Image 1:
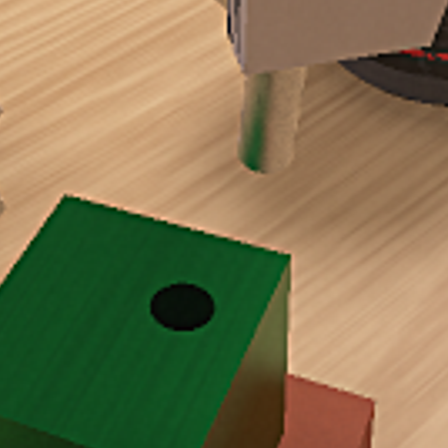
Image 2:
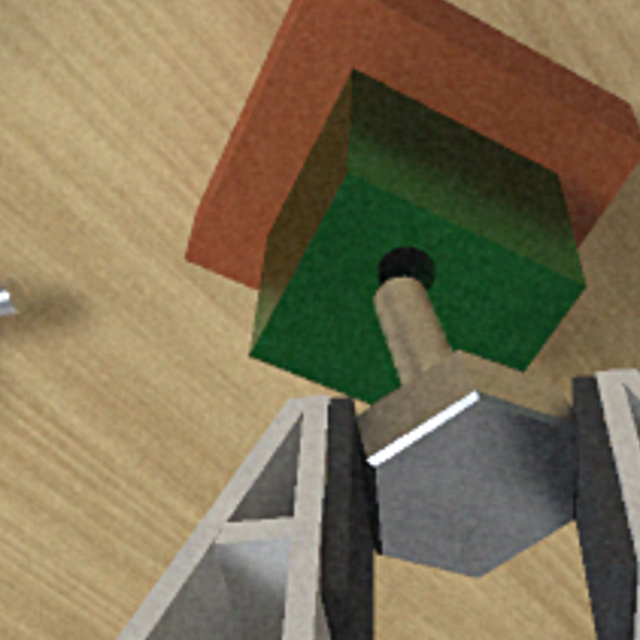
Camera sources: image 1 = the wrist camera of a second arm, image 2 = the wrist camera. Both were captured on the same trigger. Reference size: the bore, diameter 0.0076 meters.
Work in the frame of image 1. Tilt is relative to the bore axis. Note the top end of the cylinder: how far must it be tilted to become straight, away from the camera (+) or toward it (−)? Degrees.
10°

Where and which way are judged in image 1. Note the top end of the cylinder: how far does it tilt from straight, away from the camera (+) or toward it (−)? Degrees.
-10°

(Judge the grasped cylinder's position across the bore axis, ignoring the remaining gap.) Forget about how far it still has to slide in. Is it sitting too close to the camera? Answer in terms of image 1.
No

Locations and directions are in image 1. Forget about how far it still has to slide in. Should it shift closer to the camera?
Yes

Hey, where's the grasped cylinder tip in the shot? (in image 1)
(264, 152)

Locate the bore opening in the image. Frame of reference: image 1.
(182, 306)

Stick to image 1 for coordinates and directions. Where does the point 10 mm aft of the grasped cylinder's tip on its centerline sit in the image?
(273, 88)

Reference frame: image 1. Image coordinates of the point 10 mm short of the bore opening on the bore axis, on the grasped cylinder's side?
(180, 243)

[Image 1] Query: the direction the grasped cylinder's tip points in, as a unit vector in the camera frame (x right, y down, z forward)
[0.00, 0.72, 0.69]

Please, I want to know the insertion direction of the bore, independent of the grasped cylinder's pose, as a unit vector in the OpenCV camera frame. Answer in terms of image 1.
[0.06, 0.84, 0.55]

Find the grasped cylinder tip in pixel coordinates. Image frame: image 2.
(400, 301)

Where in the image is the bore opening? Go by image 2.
(406, 272)

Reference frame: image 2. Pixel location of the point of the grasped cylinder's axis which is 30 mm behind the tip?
(467, 466)

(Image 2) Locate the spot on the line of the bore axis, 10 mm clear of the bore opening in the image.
(408, 315)

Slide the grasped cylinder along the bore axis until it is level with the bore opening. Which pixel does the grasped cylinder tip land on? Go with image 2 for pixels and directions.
(398, 207)

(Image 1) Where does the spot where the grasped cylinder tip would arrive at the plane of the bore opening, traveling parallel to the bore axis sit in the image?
(261, 295)
